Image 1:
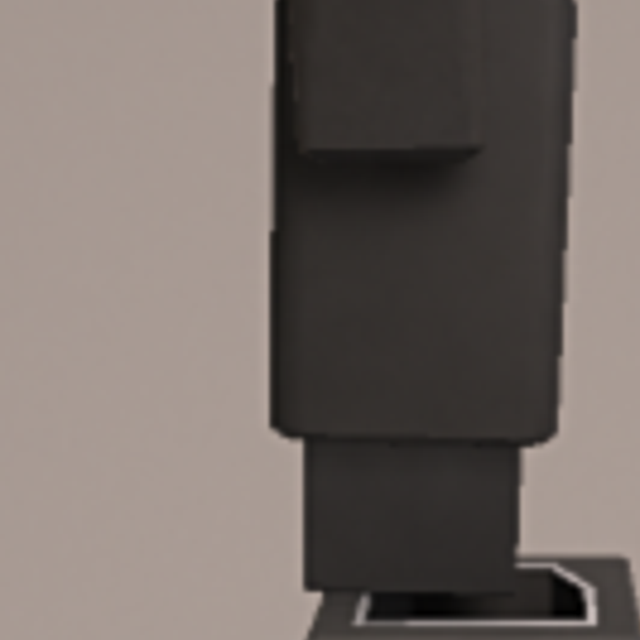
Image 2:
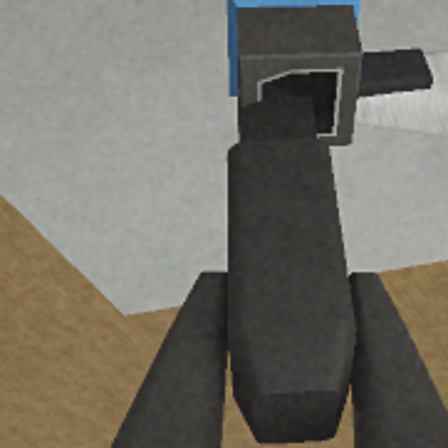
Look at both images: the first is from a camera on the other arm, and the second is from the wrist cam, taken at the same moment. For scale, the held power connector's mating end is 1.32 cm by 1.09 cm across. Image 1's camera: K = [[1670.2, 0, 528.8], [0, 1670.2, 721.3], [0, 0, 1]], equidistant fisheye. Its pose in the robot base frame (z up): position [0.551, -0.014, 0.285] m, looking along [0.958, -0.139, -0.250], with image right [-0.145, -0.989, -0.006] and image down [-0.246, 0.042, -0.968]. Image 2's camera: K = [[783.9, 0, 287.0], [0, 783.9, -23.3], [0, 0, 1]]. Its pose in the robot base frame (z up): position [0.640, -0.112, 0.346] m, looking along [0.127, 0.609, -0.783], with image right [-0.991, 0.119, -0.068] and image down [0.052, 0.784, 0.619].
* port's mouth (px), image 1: [478, 594]
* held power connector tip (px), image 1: [413, 570]
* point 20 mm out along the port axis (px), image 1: [475, 277]
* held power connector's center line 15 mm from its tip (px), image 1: [418, 341]
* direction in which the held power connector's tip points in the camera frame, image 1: [-0.04, 0.93, 0.38]
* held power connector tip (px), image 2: [275, 127]
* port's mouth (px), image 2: [298, 104]
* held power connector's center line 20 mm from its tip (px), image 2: [283, 241]
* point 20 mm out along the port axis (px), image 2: [309, 220]
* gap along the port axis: 1 mm
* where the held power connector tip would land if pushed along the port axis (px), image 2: [274, 124]
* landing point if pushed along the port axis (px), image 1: [413, 578]
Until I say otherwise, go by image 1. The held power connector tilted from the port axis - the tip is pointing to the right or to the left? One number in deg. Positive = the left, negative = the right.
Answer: 2
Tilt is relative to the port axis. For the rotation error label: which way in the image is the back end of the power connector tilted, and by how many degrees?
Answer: Right, 2°
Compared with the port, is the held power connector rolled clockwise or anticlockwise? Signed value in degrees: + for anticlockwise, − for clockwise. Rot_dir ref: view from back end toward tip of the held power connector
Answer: 1
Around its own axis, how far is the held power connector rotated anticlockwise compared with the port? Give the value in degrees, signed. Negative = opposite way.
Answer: 1
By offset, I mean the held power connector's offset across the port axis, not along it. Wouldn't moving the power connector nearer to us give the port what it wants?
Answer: Yes
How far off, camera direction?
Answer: 4 mm too far from the camera.
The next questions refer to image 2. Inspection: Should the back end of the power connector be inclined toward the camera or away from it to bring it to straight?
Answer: The back end should be inclined 2° away from the camera.
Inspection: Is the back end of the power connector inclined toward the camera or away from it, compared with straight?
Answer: The back end is inclined 2° toward the camera.
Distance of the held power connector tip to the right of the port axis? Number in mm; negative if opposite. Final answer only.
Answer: -4
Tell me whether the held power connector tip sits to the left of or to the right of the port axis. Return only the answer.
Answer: left
